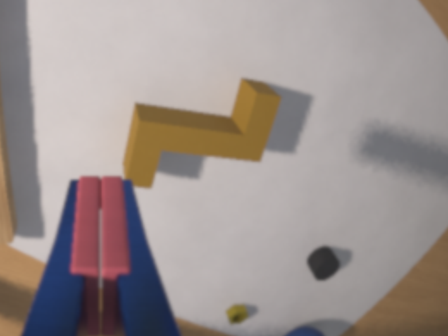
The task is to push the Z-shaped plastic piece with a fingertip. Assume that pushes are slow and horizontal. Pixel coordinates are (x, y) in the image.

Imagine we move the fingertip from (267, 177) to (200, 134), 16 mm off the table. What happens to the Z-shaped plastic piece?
It slides, and turns counterclockwise by about 25° (seen from above).
